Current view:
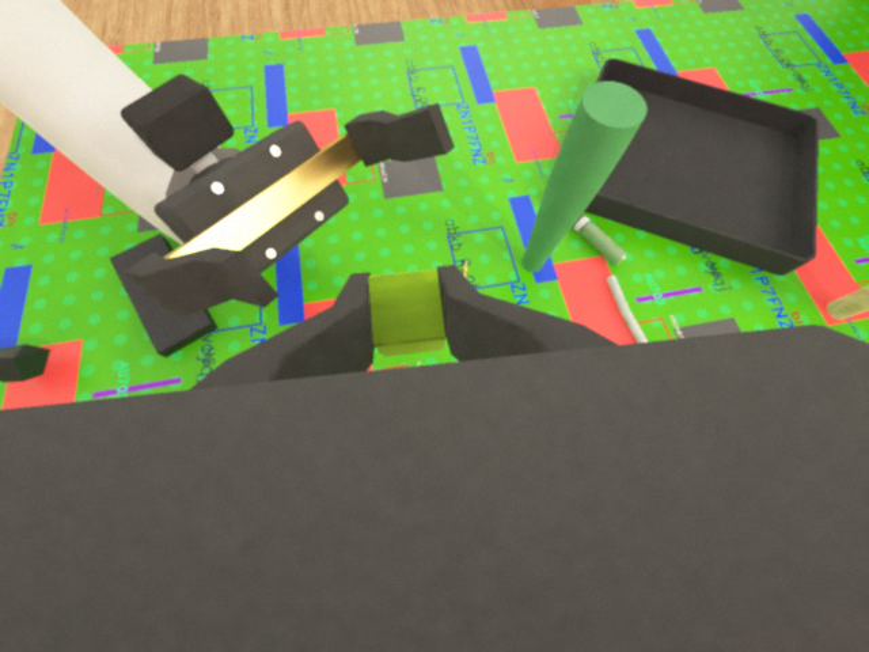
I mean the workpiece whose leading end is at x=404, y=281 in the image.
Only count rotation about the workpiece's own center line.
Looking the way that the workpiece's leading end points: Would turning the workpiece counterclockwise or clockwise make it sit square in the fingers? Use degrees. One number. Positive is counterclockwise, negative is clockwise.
-2.8
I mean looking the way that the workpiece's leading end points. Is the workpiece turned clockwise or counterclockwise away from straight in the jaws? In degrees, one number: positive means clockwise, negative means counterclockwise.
-2.8
